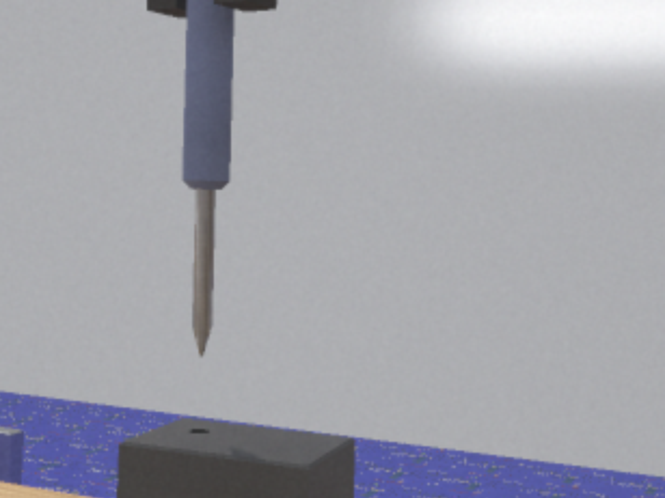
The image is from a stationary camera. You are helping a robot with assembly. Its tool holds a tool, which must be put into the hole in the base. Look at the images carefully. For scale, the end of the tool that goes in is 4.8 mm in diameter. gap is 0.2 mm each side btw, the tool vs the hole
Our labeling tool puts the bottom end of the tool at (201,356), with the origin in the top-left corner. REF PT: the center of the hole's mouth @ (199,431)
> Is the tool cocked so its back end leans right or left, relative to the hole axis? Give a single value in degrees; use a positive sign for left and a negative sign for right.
0

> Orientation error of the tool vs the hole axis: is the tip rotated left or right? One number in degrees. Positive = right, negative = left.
0

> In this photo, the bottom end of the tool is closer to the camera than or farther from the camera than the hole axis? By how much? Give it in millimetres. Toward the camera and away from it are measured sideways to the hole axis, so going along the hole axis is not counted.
Can't tell exactly from this view: somewhere between 6.0 mm closer and 4.0 mm farther. A closer look or another angle would help.

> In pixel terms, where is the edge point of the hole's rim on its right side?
(210,431)

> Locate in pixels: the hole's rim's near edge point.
(199,433)

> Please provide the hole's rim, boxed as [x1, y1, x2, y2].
[188, 429, 210, 433]

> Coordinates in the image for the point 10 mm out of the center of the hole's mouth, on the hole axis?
(200,388)

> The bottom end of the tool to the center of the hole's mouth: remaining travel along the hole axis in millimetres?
17.5 mm

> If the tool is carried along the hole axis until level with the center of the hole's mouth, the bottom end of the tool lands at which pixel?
(198,431)
